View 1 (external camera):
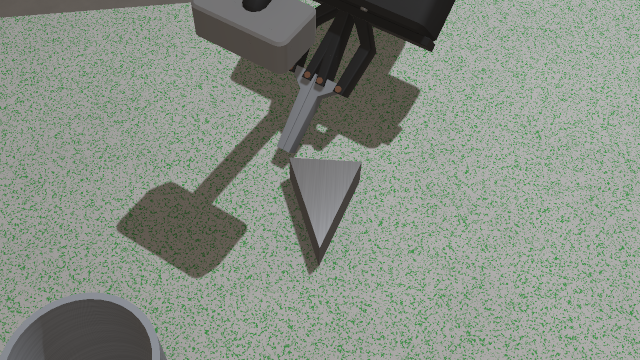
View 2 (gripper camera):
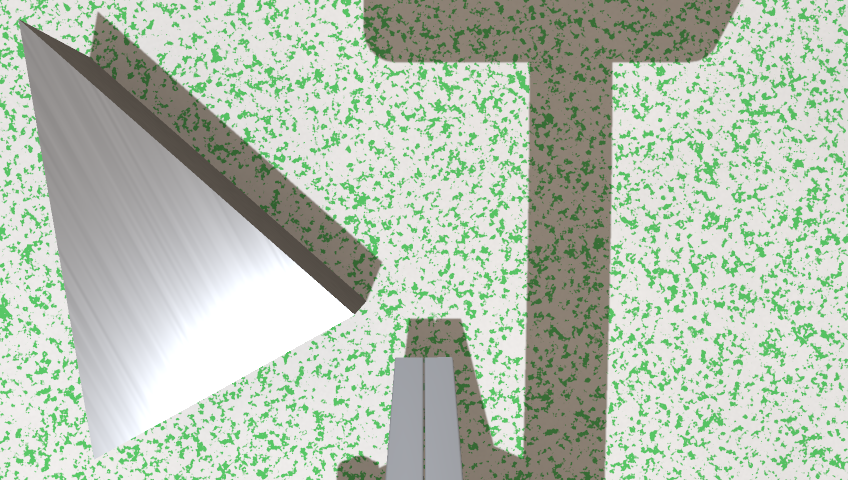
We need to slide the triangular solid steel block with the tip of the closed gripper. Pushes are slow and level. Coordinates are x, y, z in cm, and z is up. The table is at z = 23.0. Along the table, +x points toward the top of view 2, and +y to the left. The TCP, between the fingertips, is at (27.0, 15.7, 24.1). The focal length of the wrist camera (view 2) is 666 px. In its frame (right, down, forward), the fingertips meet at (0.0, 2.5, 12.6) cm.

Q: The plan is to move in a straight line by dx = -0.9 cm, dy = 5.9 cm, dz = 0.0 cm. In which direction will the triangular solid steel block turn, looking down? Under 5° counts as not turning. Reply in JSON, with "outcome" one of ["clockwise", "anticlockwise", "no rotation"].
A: {"outcome": "clockwise"}
